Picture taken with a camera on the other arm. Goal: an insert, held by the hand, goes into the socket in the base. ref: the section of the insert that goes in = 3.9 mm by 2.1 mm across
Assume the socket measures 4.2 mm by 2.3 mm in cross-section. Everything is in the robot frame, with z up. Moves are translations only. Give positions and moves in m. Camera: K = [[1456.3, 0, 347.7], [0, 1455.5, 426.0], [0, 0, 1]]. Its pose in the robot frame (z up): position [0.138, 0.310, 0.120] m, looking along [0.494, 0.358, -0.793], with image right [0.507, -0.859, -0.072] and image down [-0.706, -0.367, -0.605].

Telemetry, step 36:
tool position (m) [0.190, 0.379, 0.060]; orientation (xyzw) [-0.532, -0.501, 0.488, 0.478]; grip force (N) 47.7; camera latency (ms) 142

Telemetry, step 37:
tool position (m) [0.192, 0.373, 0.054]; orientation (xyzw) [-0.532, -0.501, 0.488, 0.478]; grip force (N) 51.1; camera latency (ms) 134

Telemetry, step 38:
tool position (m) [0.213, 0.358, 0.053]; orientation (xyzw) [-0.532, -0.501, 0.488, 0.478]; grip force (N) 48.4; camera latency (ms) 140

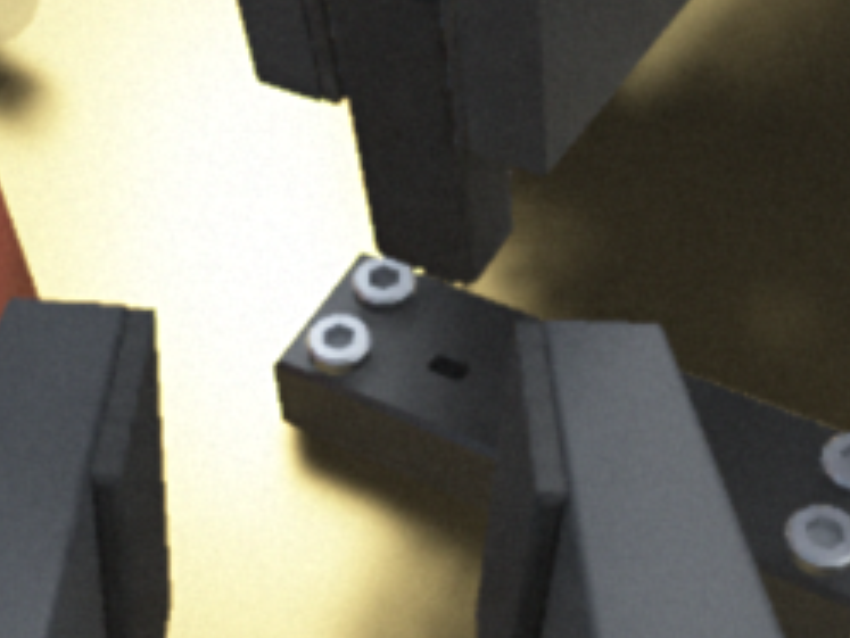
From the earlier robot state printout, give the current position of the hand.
[0.213, 0.358, 0.053]
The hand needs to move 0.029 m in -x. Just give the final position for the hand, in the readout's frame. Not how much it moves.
[0.184, 0.358, 0.053]
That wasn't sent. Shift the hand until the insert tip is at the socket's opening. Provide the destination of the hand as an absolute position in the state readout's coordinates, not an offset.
[0.211, 0.357, 0.042]
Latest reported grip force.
48.4 N
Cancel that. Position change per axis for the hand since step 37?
[0.021, -0.015, -0.001]
